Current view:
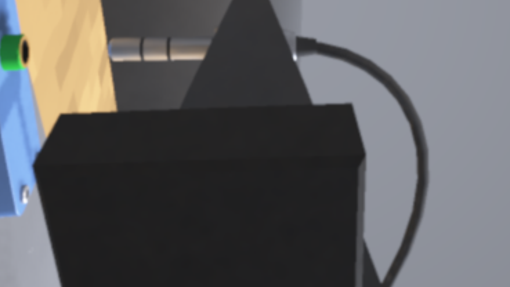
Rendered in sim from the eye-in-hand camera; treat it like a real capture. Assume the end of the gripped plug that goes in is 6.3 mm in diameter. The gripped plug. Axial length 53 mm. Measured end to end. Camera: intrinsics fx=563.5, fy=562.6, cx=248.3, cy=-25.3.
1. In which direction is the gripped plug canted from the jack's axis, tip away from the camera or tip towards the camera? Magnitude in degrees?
Away, 5°
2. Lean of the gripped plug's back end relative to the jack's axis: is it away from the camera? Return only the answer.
No
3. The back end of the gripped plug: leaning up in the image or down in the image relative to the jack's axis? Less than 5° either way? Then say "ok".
ok
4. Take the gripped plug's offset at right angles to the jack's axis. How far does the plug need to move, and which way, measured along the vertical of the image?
0.8 mm toward the top
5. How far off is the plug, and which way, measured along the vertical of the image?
0.8 mm toward the bottom
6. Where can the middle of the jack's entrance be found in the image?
(25, 51)
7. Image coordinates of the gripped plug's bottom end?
(110, 49)
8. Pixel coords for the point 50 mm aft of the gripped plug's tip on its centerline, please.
(286, 46)
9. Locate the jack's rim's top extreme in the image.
(24, 39)
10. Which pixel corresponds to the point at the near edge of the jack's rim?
(20, 51)
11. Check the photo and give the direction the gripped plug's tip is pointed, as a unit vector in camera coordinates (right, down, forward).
[-1.00, 0.02, 0.02]
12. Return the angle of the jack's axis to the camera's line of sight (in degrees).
72°
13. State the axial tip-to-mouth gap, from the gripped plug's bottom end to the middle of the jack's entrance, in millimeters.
23.8 mm
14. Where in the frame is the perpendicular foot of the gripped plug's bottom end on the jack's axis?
(110, 46)
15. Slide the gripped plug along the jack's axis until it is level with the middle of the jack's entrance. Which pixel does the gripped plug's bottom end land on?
(24, 54)
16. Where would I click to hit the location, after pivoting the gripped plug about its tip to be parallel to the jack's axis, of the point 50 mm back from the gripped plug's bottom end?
(284, 38)
